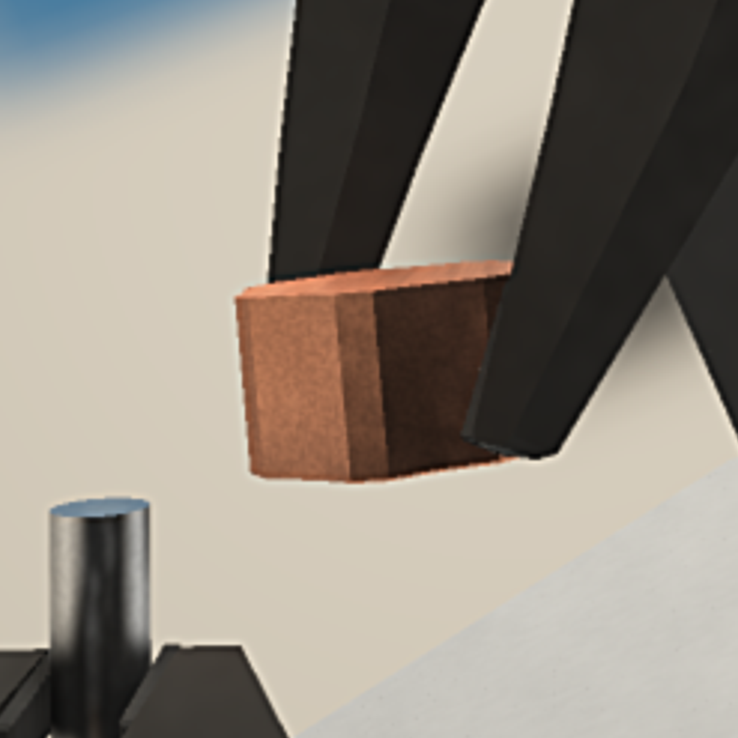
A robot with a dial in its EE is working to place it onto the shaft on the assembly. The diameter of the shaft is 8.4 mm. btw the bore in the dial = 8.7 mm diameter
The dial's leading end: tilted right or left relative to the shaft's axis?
Right

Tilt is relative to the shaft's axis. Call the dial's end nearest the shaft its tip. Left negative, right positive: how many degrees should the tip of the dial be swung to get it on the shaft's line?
-4°

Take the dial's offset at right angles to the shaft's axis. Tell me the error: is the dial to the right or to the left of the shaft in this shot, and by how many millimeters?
To the right, 27.5 millimeters

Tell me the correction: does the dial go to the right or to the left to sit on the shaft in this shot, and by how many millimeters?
To the left, 27.5 millimeters

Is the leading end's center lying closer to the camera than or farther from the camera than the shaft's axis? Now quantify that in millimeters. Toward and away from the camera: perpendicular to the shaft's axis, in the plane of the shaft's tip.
Farther, 10.2 mm

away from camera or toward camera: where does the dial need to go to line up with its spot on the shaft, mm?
toward camera, 10.2 mm
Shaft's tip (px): (100, 507)
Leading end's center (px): (405, 448)
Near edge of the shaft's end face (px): (94, 516)
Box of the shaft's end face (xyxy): [49, 497, 149, 517]
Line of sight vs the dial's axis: 80°
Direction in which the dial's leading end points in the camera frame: [0.09, 1.00, -0.02]
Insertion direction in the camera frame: [0.02, 1.00, -0.05]
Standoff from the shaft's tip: 2.1 mm
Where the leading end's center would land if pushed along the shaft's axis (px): (405, 470)
